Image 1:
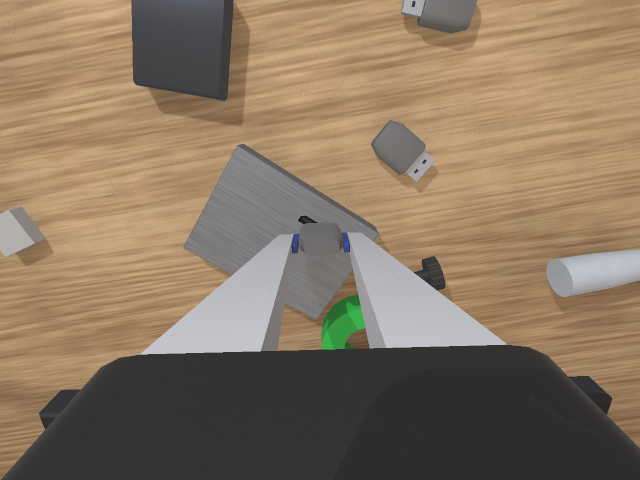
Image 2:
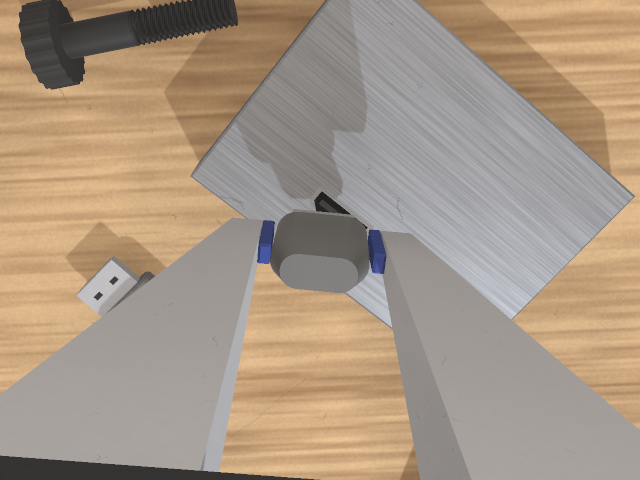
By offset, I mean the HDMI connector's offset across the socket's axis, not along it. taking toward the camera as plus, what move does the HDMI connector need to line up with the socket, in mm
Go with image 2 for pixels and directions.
-1 mm
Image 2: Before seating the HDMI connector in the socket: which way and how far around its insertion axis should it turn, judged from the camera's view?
clockwise 33.9°
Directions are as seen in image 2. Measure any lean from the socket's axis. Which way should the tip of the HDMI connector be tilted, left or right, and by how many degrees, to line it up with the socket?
Left, 2.2 degrees
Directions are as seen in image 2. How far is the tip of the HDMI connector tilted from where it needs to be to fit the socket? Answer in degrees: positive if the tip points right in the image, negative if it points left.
+2.2°
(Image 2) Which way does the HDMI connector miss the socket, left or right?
left
